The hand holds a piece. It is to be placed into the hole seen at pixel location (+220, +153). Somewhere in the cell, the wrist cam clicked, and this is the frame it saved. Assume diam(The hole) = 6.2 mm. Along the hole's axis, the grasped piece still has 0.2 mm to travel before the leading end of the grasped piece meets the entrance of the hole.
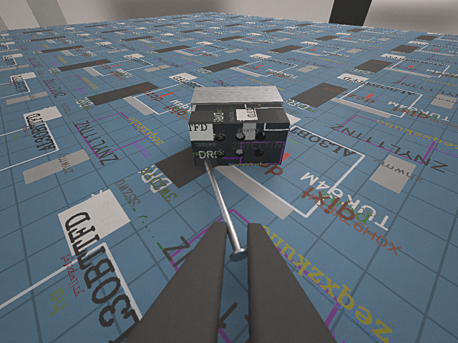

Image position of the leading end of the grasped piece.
[205, 157]
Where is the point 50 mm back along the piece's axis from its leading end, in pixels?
[227, 221]
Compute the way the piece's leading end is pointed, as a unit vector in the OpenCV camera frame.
[-0.29, -0.65, 0.70]
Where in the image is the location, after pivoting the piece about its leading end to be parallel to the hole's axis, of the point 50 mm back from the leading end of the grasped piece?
[197, 225]
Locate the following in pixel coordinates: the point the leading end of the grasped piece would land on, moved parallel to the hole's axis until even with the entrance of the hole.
[205, 157]
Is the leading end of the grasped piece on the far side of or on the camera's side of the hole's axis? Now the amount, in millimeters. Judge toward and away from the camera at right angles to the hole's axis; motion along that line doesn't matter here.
far side, 3.6 mm
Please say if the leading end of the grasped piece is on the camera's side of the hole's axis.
no
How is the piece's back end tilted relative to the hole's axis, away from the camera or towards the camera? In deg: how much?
towards, 2°
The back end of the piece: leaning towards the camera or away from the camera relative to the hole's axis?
towards
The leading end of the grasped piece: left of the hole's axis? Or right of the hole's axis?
left
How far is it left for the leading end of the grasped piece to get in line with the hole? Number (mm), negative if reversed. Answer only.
-9.7
